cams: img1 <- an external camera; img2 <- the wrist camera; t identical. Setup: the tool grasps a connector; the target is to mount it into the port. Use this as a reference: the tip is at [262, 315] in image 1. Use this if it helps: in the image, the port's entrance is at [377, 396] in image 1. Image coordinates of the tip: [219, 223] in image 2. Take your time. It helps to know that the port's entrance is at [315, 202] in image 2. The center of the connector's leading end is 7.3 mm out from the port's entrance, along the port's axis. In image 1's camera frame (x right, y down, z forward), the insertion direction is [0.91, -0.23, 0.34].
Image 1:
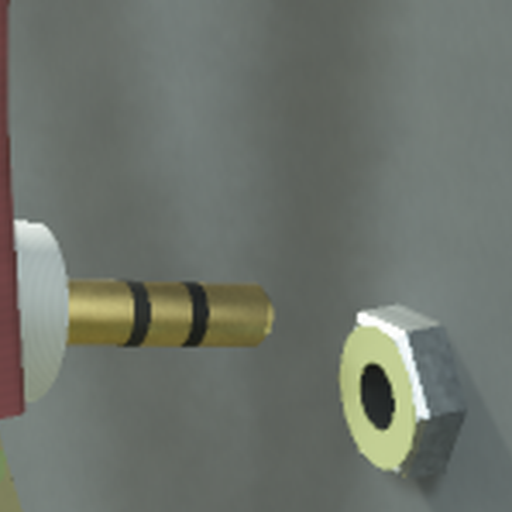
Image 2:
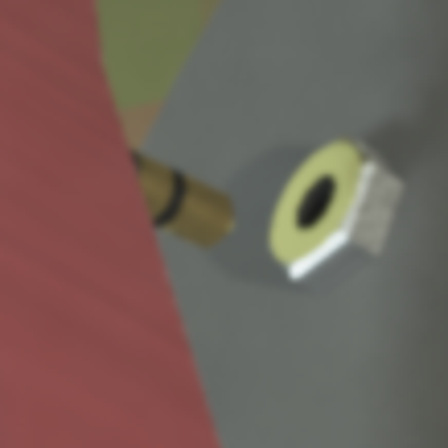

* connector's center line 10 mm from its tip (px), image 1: [98, 313]
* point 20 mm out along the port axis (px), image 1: [59, 462]
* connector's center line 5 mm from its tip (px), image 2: [155, 193]
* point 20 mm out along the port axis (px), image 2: [58, 44]
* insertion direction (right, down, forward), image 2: [0.78, 0.48, 0.40]
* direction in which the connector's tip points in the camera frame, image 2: [0.75, 0.37, 0.54]
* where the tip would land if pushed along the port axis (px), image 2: [313, 279]
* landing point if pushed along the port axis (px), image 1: [377, 293]

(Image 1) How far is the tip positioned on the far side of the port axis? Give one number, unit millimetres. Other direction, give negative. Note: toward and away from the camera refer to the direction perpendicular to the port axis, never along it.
-2

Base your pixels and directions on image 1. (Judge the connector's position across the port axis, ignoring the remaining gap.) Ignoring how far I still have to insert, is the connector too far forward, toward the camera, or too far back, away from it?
It's too far forward.

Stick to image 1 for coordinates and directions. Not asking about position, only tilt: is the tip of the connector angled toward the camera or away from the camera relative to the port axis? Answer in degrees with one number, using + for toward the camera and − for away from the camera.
-1

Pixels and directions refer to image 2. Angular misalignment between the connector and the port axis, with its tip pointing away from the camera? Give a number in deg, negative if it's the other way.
+9

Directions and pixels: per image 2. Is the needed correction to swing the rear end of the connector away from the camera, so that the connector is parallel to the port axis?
yes

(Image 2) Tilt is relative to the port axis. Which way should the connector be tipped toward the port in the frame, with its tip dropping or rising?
dropping

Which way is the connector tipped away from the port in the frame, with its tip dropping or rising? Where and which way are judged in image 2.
rising
